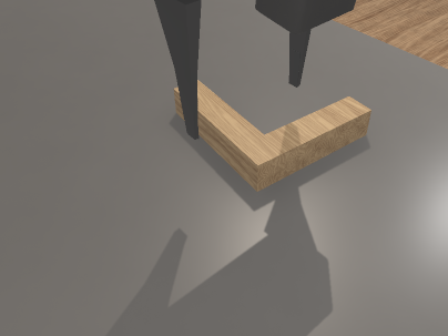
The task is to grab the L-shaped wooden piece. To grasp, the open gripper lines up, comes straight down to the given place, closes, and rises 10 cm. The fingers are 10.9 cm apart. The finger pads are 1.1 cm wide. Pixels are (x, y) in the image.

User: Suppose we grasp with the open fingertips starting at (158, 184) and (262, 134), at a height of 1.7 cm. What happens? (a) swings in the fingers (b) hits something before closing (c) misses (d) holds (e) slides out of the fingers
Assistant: d
